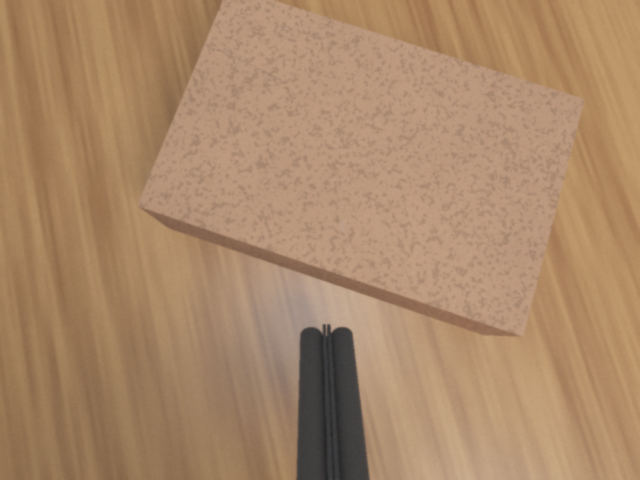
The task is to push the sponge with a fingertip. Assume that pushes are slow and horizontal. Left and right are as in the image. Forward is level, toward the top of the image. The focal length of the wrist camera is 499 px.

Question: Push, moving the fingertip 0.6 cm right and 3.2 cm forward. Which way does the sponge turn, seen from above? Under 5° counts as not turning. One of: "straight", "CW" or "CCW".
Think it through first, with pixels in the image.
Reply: The push goes from [325, 359] to [349, 232].
In the image, it goes mostly up.
The center of mass is at [361, 168].
The push's line passes through the center of mass.
Pushing up, through the center of mass, slides it with almost no turn.
Answer: straight

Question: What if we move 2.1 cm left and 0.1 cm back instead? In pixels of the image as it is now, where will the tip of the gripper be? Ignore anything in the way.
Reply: [239, 362]
